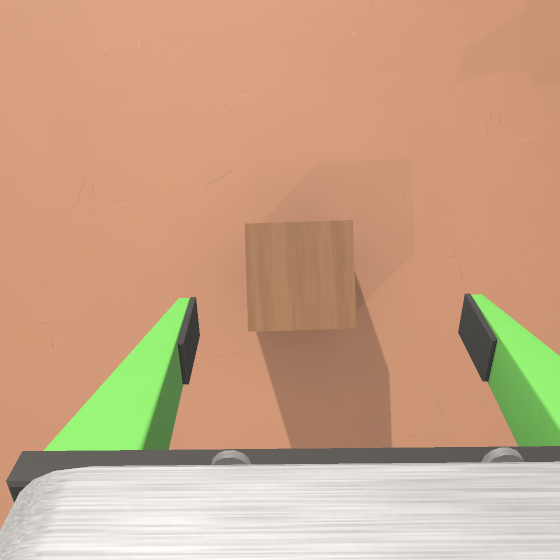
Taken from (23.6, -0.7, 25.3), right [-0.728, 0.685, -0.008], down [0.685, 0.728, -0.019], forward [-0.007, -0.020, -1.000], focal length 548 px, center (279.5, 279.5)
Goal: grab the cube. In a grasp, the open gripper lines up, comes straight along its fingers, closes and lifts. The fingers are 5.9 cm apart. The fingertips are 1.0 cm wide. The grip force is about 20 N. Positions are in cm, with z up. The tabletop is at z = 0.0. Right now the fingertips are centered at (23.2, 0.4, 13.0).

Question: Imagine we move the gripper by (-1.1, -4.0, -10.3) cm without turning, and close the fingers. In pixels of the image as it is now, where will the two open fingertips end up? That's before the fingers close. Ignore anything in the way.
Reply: (190, 216) and (332, 214)

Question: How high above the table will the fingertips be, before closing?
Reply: 2.6 cm

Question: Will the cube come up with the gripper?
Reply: No

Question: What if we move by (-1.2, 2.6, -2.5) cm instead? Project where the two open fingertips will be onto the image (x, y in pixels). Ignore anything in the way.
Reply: (311, 353) and (530, 350)

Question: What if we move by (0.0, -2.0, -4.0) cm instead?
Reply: (173, 262) and (370, 259)

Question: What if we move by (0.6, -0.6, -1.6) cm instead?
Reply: (173, 312) and (404, 310)

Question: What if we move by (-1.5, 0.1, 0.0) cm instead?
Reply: (251, 274) and (514, 271)

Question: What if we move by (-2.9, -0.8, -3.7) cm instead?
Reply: (270, 223) and (472, 220)
